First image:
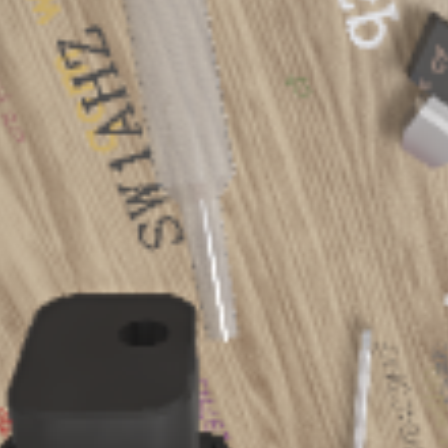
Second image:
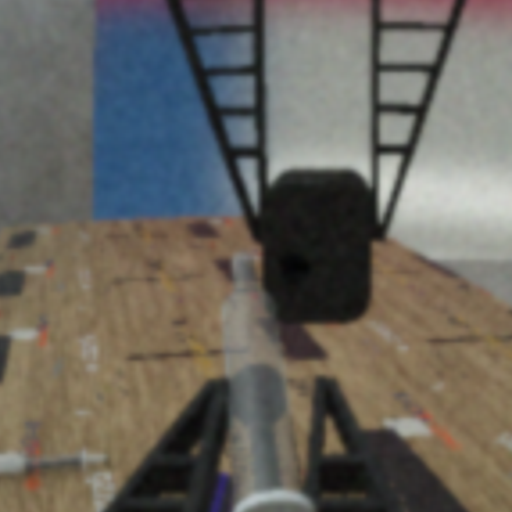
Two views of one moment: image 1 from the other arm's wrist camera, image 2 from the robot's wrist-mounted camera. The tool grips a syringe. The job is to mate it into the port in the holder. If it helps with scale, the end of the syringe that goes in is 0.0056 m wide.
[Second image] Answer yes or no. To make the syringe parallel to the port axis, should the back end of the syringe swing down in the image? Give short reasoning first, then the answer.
Leading end at [243, 259]
50 mm back along its center line: [257, 390]
If it were straight, that would be at [205, 328]
The difference has a component of 68.3 px down in the image
At about 5.53 px/mm, that's 68.3 / 5.53 = 12.4 mm
Its back end leans asin(12.4 / 50) = 14° that way, so its leading end points up in the image
Answer: no
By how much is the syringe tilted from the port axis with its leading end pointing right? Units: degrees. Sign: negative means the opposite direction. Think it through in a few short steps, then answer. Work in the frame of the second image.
Leading end at [243, 259]
50 mm back along its center line: [257, 390]
If it were straight, that would be at [205, 328]
The difference has a component of 45.4 px right
At about 5.75 px/mm, that's 45.4 / 5.75 = 7.9 mm
Its back end leans asin(7.9 / 50) = 9° that way, so its leading end points left
Answer: -9
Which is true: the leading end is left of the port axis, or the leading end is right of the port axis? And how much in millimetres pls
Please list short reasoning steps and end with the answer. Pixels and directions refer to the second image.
Leading end at [243, 259], port at [294, 269]
Gap along the axis ≈ 1.1 mm
Pushed straight in, it lands at [244, 258]
Its miss has a component of 49.6 px left
Scale that way ≈ 4.4 px/mm
Offset = 49.6 / 4.4 = 11.3 mm
Answer: left, 11.3 mm
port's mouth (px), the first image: [143, 333]
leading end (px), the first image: [222, 335]
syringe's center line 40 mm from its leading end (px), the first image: [173, 50]
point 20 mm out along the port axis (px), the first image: [136, 204]
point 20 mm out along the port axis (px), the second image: [287, 292]
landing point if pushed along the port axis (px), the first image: [222, 342]
